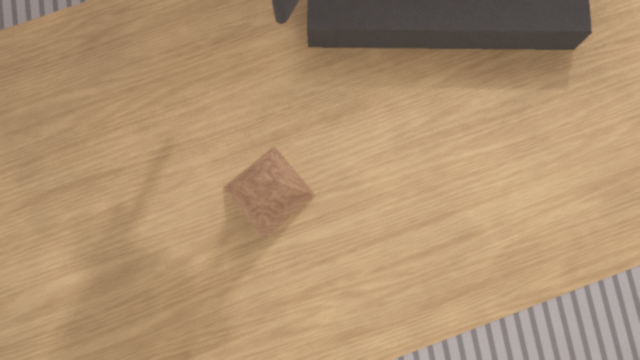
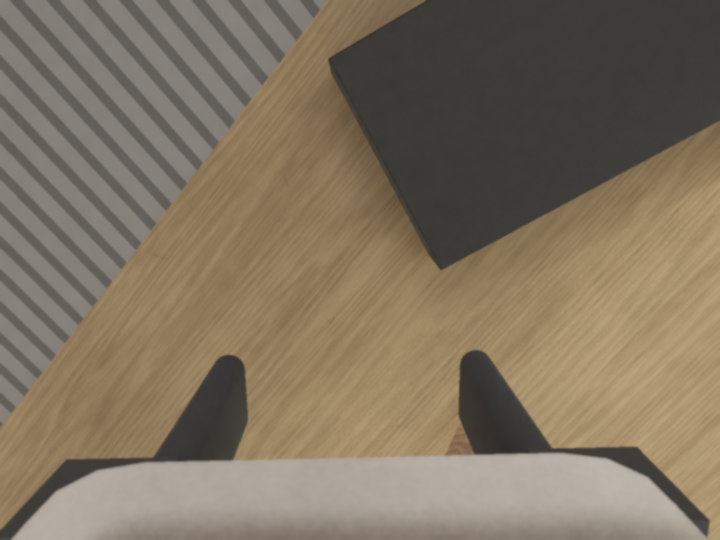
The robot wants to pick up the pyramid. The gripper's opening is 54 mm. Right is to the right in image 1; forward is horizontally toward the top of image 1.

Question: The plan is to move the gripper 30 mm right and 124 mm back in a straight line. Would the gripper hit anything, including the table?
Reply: No
